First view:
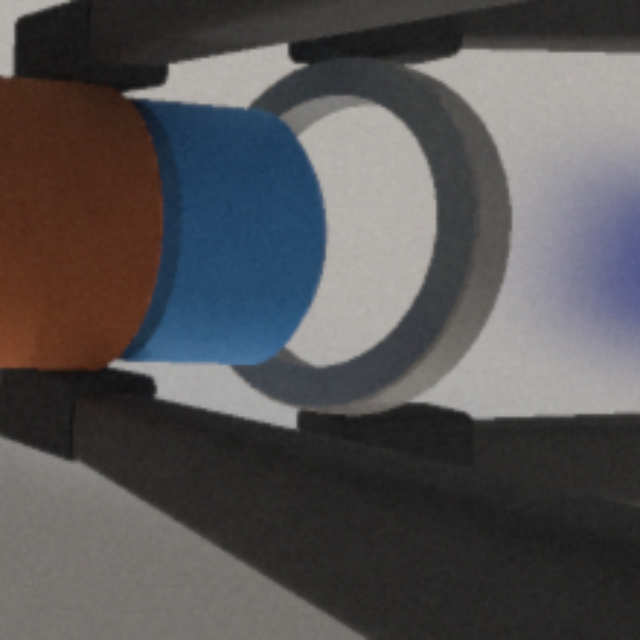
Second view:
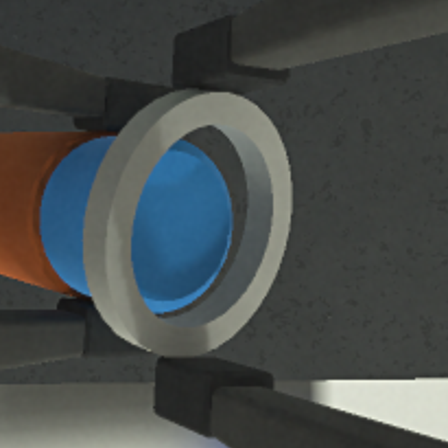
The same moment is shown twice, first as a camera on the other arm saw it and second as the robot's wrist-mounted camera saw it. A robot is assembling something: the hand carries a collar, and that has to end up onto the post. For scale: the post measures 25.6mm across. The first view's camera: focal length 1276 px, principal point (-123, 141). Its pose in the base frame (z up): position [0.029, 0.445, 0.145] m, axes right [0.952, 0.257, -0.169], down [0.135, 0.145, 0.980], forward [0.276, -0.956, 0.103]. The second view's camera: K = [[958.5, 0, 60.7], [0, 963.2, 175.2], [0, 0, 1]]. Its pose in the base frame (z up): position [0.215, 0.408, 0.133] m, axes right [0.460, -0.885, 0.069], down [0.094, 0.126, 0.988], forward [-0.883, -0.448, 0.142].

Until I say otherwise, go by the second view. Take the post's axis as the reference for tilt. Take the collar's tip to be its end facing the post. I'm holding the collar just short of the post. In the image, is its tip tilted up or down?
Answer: Up
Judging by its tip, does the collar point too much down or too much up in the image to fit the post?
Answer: up
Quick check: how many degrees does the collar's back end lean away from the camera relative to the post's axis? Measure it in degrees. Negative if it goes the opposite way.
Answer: 13.2
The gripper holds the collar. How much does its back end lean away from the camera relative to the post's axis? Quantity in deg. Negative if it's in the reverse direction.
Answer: 13.2
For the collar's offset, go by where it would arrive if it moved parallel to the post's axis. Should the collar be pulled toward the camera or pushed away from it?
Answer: pushed
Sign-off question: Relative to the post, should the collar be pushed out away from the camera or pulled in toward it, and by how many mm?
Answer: Out away from the camera, 2 mm
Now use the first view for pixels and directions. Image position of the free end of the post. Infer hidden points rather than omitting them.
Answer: (261, 237)
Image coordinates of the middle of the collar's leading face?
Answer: (317, 228)
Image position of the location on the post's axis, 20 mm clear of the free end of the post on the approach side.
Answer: (429, 247)
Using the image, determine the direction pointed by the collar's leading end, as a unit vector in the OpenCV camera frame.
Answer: [-0.86, -0.20, -0.46]
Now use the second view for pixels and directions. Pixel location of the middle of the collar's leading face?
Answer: (181, 220)
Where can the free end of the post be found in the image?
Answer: (168, 225)
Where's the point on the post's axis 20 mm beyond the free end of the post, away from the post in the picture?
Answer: (258, 238)
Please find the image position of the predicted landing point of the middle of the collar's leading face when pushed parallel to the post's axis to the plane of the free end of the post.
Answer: (160, 217)
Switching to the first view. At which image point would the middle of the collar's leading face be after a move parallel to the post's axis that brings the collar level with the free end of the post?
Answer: (270, 225)
